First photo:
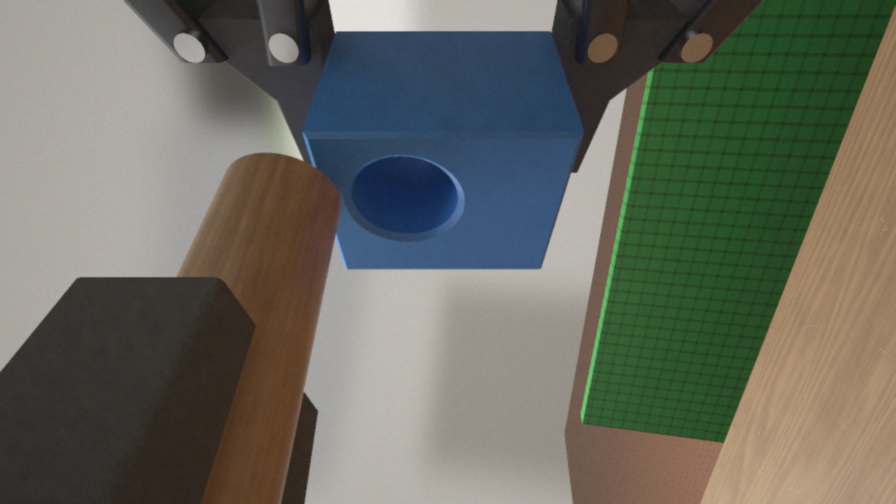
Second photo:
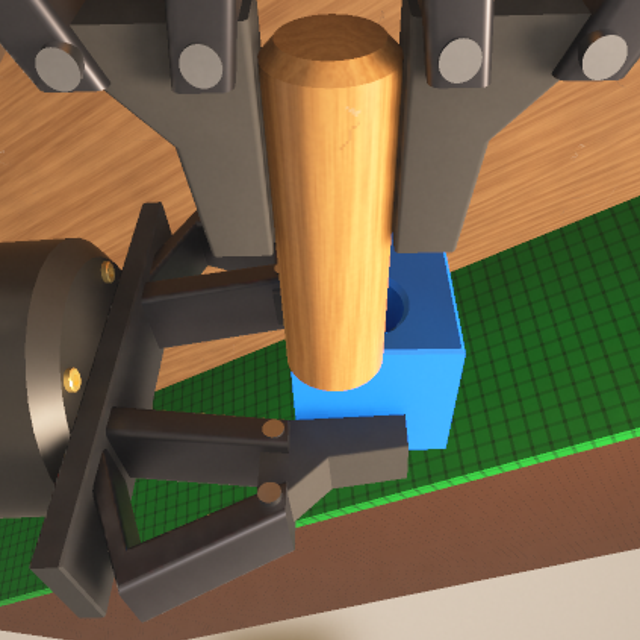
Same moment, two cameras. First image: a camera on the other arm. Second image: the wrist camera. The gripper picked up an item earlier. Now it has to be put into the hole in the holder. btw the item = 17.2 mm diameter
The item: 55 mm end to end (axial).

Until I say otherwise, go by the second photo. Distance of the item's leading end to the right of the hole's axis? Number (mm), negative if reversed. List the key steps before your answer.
Leading end at [335, 362], hole at [359, 303]
Gap along the axis ≈ 2.0 mm
Pushed straight in, it lands at [335, 369]
Its miss has a component of 23.8 px to the left
Scale that way ≈ 5.16 px/mm
Offset = 23.8 / 5.16 = 4.6 mm
So: -4.6
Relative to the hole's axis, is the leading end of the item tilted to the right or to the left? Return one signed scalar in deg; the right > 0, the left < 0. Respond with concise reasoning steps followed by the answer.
Leading end at [335, 362]
50 mm back along its center line: [331, 83]
If it were straight, that would be at [330, 83]
The difference has a component of 0.9 px to the right
At about 8.21 px/mm, that's 0.9 / 8.21 = 0.1 mm
Its tail end leans asin(0.1 / 50) = 0° that way
So: 0
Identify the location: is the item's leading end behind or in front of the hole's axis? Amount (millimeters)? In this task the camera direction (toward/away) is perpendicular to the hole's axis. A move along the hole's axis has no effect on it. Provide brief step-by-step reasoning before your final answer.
The second photo: leading end at [335, 362], hole at [359, 303]
The first photo: leading end at [287, 188], hole at [404, 203]
Let g be the gap along the axis, d the offset away from the second photo's camera, and s the offset to the right in the second photo
s ≈ -4.6 mm
In the second photo it looks -10.7 mm out along the axis: 0.74 g + 0.67 d + 0.02 s = -10.7
In the first photo it looks -18.4 mm across the axis (right is positive): 1.0 d + 0.1 s = -18.4
Solving: g = 1.9 mm, d = -17.9 mm
So: 17.9 mm in front
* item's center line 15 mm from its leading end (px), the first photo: [262, 265]
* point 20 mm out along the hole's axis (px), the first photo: [396, 304]
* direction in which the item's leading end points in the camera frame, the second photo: [0.01, 0.64, 0.77]
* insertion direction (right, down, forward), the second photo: [0.02, 0.64, 0.77]
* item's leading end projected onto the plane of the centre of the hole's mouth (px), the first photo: [290, 180]
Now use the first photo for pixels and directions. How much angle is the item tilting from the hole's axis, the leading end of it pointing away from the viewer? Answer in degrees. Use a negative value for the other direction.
0
